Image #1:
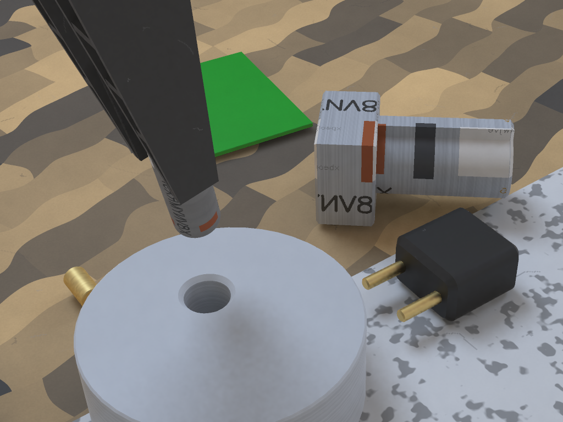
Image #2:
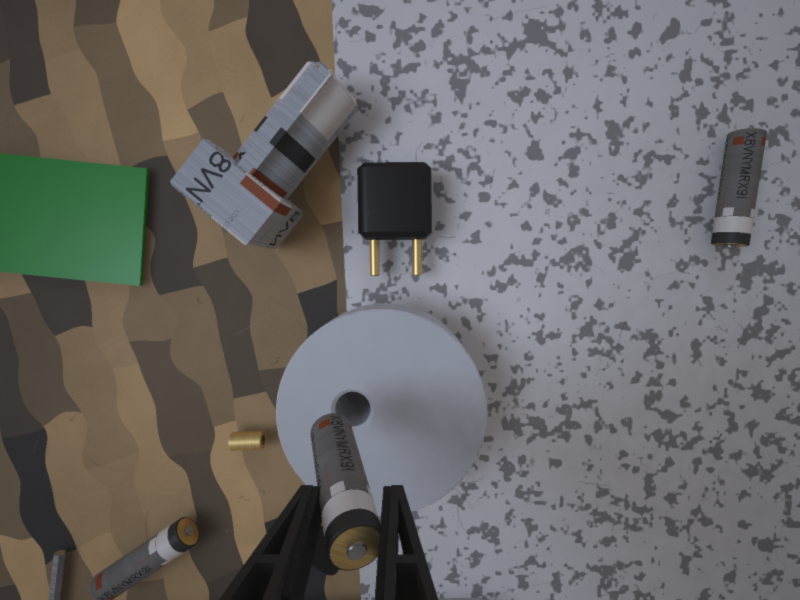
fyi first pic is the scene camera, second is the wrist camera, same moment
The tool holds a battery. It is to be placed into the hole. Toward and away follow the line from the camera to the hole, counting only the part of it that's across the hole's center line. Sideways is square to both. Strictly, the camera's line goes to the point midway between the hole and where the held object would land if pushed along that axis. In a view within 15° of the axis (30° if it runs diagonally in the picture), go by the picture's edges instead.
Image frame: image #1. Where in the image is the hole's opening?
(206, 293)

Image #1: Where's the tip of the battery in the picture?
(196, 217)

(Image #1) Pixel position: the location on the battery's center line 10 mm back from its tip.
(191, 200)

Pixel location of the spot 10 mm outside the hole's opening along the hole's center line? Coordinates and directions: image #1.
(203, 268)

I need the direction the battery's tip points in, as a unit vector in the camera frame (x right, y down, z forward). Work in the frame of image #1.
[0.07, 0.51, 0.86]

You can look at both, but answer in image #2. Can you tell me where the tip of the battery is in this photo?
(331, 430)

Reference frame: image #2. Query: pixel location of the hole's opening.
(352, 410)

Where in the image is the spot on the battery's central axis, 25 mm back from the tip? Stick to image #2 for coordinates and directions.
(341, 479)

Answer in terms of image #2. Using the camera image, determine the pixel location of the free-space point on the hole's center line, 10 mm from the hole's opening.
(349, 418)

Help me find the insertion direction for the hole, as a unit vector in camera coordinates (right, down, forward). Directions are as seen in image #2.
[0.00, -0.07, 1.00]

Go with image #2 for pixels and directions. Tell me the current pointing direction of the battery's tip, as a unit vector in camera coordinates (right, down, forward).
[-0.29, -0.29, 0.91]

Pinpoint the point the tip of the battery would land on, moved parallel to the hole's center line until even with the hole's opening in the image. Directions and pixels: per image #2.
(342, 406)

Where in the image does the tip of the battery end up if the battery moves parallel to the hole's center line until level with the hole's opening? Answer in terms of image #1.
(205, 283)

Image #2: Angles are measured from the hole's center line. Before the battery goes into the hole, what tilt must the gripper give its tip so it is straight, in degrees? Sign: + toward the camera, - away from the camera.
-6°

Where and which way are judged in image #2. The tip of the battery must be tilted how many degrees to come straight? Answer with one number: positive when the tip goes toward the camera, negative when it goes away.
-6°

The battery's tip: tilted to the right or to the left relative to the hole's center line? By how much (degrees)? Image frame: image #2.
21 deg left

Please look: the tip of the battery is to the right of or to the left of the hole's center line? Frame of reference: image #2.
left
